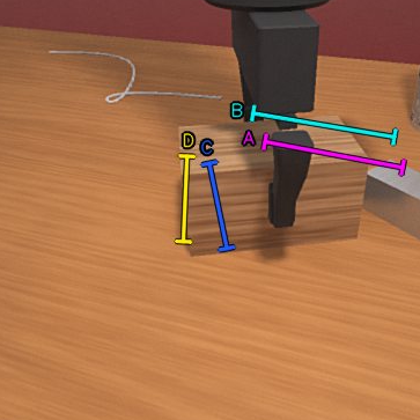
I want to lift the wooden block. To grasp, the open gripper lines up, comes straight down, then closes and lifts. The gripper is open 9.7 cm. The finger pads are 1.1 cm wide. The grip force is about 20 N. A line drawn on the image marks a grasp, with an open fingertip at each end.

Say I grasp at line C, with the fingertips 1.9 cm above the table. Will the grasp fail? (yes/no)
no
